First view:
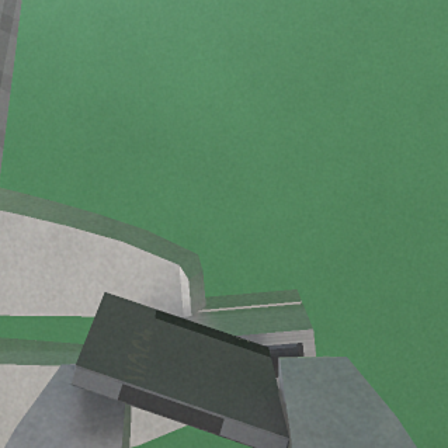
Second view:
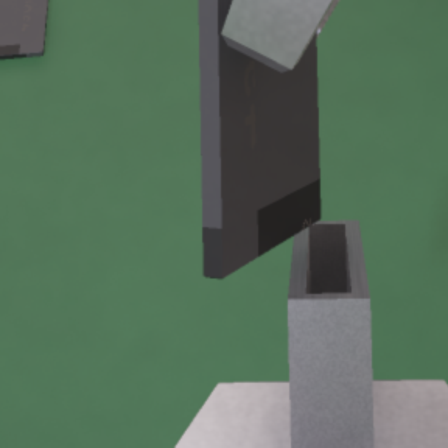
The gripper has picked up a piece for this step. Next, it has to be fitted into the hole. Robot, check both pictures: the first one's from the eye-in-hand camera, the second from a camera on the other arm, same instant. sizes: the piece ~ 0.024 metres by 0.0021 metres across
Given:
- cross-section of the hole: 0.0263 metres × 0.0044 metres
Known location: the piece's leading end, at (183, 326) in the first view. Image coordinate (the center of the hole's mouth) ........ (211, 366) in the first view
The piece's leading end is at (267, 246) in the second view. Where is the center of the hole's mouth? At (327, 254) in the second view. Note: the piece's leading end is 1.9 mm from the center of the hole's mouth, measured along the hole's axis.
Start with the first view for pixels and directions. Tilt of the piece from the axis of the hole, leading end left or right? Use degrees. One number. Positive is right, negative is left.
0

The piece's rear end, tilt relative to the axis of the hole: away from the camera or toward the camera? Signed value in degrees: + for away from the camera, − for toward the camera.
0

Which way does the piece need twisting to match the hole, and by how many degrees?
Counterclockwise, 23°

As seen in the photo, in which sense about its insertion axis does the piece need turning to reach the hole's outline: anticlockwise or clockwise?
anticlockwise

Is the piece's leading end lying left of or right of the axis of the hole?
left

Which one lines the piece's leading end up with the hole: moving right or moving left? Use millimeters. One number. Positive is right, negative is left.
+3.9

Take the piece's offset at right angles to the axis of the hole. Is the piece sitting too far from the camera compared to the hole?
No

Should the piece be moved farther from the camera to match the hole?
Yes

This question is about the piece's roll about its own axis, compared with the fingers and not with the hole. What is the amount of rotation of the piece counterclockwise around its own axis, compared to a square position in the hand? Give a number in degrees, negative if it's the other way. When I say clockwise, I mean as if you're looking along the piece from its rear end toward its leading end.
-20
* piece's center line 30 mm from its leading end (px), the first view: (179, 405)
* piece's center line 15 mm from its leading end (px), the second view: (264, 101)
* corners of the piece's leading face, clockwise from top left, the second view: (203, 278), (304, 218), (321, 220), (222, 280)
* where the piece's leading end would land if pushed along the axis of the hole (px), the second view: (268, 264)
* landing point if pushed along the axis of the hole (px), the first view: (184, 322)
